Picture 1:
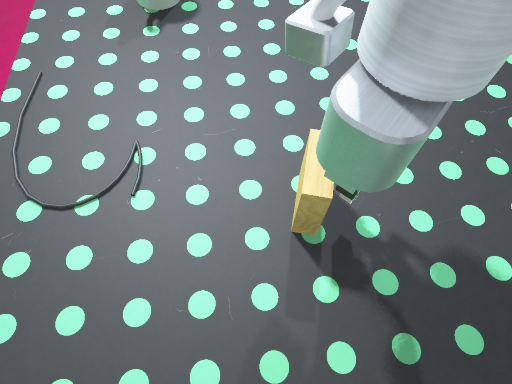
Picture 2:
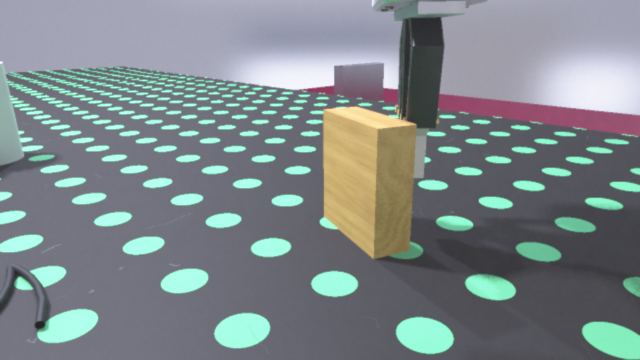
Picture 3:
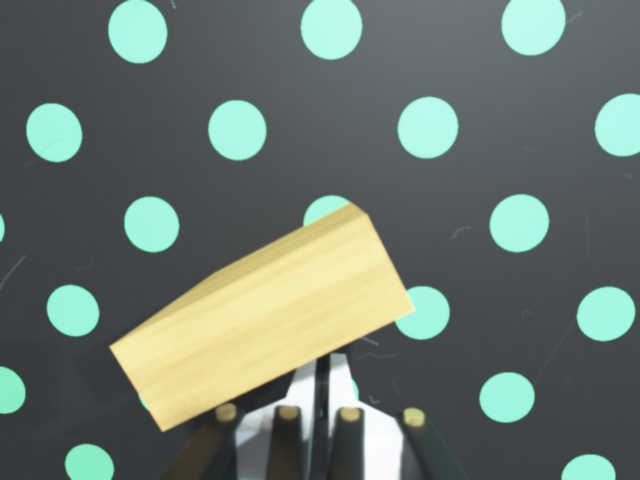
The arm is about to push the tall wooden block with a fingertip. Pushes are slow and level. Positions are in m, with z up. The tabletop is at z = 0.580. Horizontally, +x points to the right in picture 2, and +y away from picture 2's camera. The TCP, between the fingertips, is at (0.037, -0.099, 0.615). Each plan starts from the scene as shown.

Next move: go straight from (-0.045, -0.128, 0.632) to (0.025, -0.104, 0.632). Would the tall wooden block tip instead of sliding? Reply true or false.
true

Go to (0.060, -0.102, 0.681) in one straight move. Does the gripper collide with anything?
No

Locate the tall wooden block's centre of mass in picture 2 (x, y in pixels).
(364, 176)

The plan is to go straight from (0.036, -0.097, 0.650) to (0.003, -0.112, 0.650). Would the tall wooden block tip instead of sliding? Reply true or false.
true

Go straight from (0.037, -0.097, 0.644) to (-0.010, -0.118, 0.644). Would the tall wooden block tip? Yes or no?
Yes

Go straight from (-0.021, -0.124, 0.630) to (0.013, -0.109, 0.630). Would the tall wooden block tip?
Yes.
